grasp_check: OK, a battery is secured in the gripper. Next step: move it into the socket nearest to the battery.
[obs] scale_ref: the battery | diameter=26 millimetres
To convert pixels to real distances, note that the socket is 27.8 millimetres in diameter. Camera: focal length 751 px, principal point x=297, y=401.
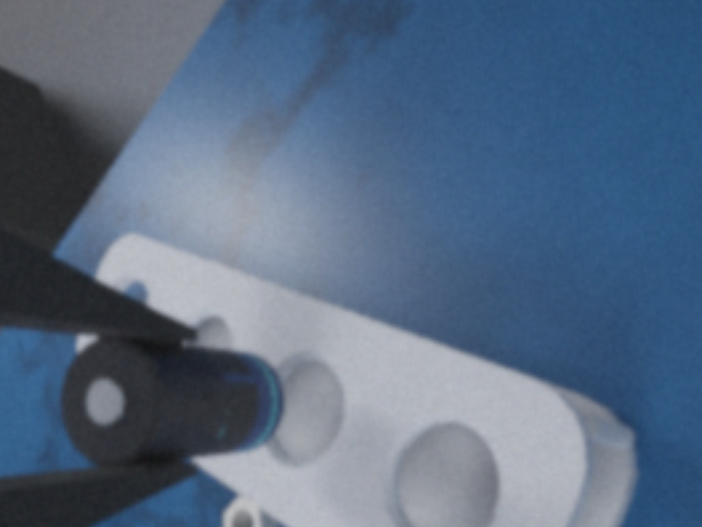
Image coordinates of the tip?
x=240, y=401
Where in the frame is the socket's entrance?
x=300, y=409
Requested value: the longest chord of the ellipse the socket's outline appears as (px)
104
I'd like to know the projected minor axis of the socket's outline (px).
75
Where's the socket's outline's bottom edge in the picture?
x=290, y=460
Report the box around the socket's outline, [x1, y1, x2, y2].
[263, 357, 340, 461]
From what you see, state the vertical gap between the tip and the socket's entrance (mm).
16.1
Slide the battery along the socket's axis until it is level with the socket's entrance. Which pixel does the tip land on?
x=283, y=409
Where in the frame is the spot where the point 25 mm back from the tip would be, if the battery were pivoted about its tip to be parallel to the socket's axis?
x=161, y=387
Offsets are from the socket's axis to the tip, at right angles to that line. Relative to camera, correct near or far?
Near
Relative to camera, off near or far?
Far
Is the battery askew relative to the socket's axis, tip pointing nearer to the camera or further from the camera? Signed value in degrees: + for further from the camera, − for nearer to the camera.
+17.2
